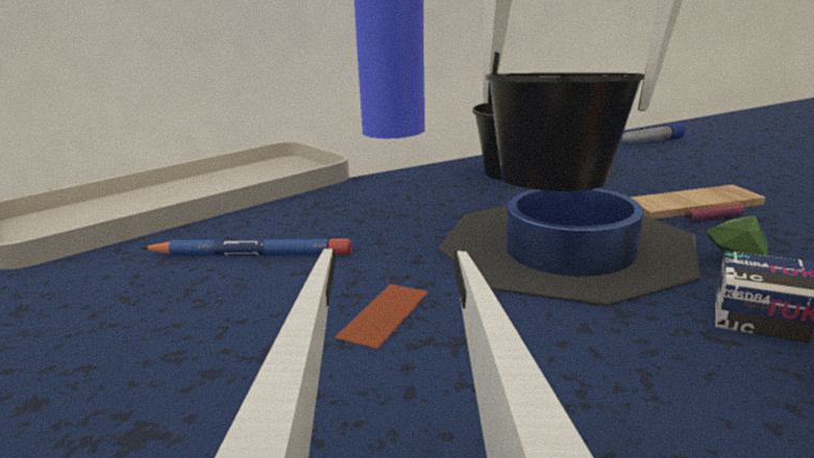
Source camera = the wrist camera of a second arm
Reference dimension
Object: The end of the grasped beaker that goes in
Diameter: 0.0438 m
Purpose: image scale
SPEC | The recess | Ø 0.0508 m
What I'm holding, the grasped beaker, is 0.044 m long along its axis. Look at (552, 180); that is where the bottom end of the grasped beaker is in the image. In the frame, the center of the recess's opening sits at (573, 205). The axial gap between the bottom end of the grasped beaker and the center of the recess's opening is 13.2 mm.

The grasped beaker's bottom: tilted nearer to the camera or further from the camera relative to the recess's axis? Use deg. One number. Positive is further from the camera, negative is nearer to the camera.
-6

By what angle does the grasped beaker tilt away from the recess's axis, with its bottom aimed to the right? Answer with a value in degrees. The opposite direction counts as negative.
-1

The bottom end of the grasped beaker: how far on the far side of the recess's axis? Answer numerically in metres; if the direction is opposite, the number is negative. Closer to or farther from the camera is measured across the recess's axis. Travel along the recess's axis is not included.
-0.0053

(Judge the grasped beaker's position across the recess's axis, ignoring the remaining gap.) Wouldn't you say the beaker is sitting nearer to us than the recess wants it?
Yes
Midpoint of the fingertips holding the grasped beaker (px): (559, 106)
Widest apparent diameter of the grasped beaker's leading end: 104 px
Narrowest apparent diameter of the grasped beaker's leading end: 20 px
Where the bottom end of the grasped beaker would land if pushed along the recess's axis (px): (550, 208)
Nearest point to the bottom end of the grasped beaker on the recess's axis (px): (576, 177)
